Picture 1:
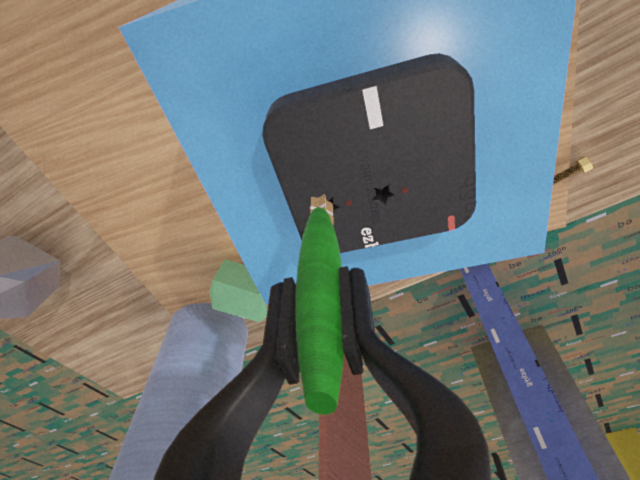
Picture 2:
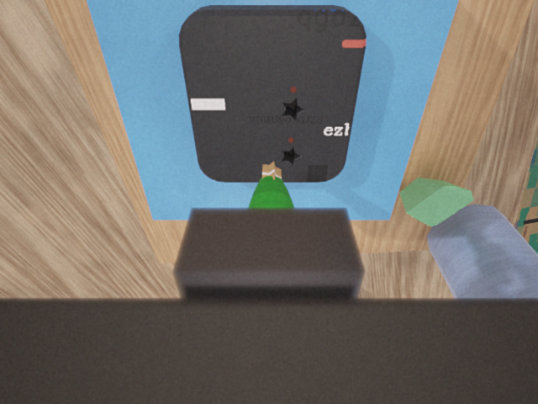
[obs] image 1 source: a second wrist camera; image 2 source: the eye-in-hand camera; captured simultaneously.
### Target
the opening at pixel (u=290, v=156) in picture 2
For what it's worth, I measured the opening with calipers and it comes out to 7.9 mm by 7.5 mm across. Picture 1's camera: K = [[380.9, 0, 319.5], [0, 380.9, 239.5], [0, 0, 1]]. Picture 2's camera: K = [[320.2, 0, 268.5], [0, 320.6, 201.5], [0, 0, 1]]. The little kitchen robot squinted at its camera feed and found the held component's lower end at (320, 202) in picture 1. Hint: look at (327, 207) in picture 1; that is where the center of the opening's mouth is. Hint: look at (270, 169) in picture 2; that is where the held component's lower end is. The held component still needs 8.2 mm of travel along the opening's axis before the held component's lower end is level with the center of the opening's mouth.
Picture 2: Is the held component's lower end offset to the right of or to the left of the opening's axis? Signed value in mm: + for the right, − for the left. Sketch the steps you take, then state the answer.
Leading end at (270, 169), opening at (290, 156)
Gap along the axis ≈ 8.2 mm
Pushed straight in, it lands at (270, 157)
Its miss has a component of 19.4 px to the left
Scale that way ≈ 2.53 px/mm
Offset = 19.4 / 2.53 = 7.7 mm
Answer: -7.7
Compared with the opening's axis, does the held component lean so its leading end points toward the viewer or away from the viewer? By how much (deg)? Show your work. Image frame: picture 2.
If it were straight, the held component would be seen about 33° from end-on
It's seen about 33° from end-on
Its rear end leans 33 - 33 = 0°
Answer: 0°
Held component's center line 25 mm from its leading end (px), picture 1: (320, 254)
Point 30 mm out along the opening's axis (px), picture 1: (329, 266)
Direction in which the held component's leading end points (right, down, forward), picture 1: [0.00, -0.62, 0.78]
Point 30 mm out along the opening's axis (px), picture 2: (294, 204)
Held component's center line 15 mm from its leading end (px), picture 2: (271, 193)
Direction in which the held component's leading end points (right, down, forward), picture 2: [0.00, -0.62, 0.78]
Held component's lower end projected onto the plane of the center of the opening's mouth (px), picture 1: (320, 189)
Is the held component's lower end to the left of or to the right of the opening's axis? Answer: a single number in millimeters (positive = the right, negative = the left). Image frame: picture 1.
-2.4
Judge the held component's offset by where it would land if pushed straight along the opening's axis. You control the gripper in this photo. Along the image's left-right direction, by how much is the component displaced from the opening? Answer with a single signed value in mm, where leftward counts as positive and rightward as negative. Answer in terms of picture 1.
+2.4 mm
